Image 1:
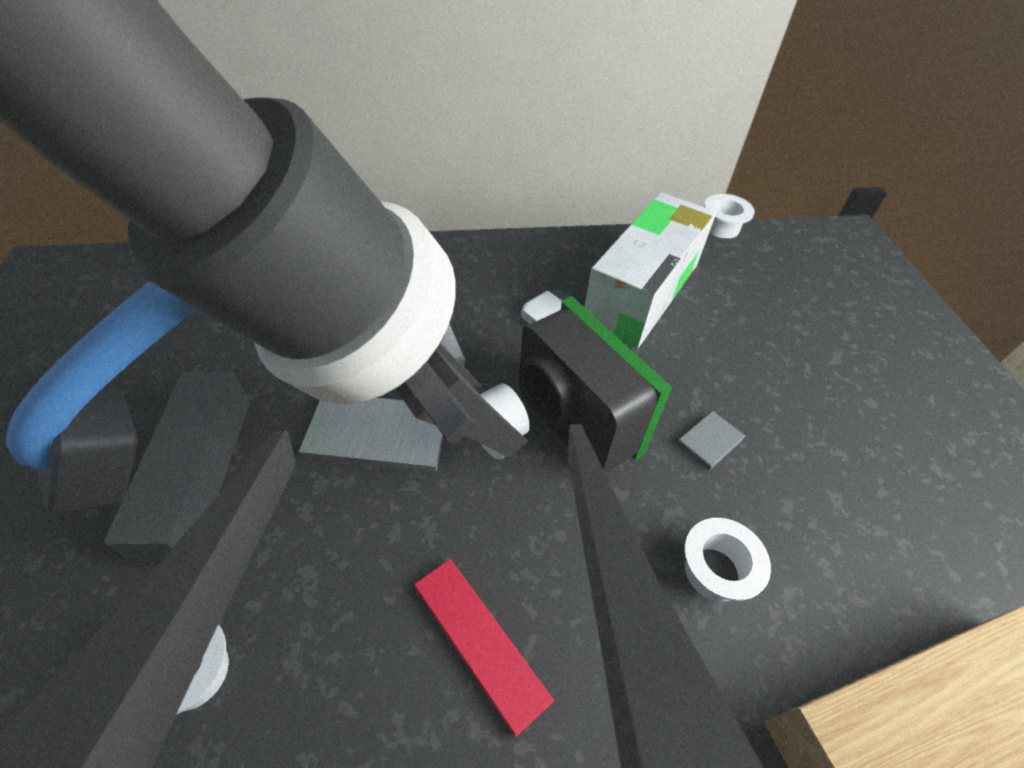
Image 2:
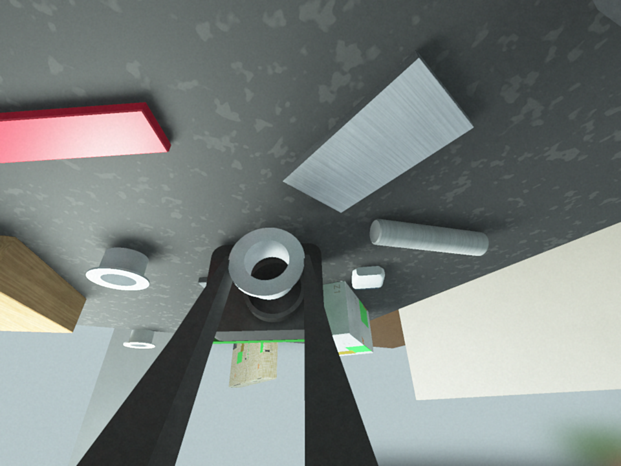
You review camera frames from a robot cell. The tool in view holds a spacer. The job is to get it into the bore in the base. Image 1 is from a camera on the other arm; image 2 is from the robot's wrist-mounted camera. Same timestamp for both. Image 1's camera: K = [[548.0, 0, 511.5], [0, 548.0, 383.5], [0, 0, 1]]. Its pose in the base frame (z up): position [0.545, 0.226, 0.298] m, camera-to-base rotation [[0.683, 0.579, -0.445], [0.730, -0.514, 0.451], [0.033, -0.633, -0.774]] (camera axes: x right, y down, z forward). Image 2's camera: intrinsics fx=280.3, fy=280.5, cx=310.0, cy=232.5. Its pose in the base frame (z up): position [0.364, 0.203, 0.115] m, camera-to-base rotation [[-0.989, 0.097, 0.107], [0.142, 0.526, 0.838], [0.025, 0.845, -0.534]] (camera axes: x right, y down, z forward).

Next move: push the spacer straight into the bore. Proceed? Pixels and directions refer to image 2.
Yes. It's lined up and straight, so slide it straight in.

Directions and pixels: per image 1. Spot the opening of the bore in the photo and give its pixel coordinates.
(541, 393)

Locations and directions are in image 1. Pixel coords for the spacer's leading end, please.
(512, 408)

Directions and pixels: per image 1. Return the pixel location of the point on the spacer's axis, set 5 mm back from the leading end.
(505, 412)

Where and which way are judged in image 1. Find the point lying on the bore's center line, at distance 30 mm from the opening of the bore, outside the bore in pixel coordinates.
(500, 415)

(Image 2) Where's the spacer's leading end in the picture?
(270, 274)

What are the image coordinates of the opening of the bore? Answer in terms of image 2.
(274, 287)

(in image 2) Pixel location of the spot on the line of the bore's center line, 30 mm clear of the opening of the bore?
(269, 268)

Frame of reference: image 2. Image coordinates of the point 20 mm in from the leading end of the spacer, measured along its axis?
(267, 260)

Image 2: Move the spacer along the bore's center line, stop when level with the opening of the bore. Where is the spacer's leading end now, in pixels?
(274, 286)

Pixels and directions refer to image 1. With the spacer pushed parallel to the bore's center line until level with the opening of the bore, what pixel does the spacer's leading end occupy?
(541, 393)
